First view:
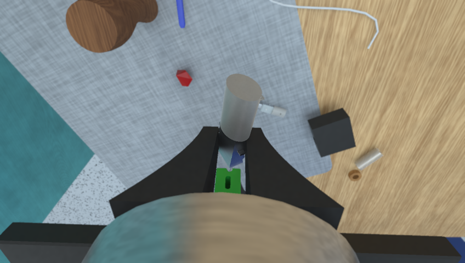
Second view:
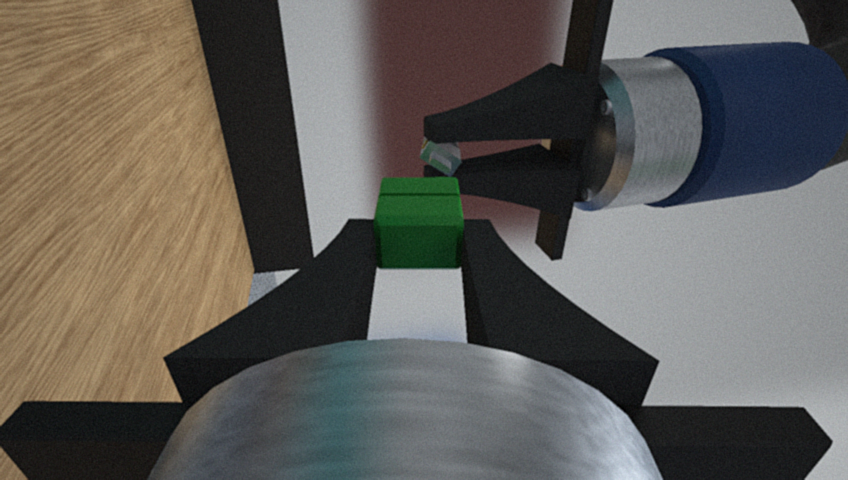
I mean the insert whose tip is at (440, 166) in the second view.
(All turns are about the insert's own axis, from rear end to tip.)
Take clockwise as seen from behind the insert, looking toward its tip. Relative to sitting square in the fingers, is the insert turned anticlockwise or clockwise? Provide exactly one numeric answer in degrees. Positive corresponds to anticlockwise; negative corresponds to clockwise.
31
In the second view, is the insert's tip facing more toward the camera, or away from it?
toward
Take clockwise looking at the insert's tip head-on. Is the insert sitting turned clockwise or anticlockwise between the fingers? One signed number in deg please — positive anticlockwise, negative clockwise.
-31
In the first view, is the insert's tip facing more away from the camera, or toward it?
away
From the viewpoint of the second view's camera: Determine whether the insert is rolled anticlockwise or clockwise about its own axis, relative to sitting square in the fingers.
clockwise
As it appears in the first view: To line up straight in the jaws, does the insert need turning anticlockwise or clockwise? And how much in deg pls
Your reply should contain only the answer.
31° clockwise
